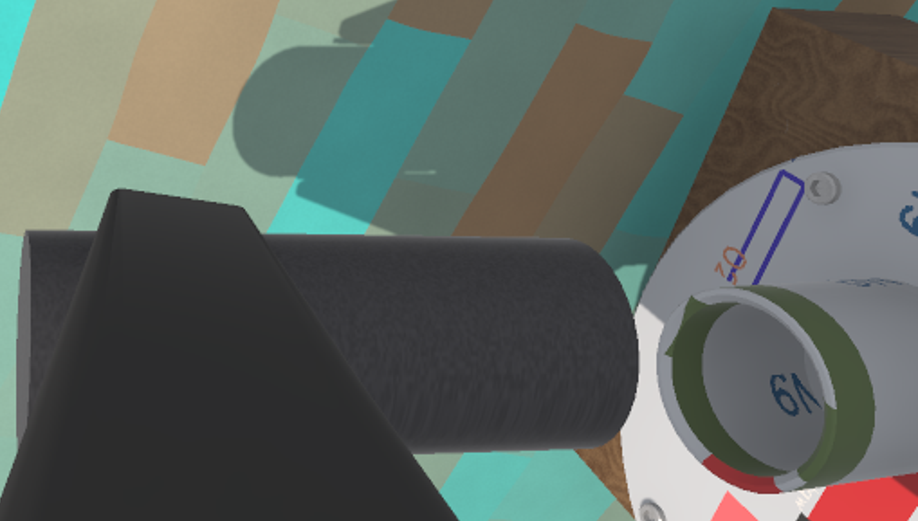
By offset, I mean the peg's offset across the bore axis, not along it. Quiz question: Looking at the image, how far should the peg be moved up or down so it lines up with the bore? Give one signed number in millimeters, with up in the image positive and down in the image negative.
-10 mm
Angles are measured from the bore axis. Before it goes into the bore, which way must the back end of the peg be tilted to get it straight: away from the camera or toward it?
The back end must be tilted 6° toward the camera.
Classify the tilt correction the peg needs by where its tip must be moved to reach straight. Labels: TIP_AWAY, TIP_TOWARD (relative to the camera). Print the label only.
TIP_AWAY
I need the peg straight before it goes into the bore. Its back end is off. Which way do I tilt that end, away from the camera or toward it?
Toward the camera.
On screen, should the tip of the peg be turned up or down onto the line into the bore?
up
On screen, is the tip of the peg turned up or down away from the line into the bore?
down
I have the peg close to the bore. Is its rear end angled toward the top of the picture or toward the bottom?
Top
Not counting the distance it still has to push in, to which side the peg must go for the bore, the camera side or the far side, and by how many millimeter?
To the far side, 20 mm.
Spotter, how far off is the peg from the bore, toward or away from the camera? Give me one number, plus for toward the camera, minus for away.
+20 mm
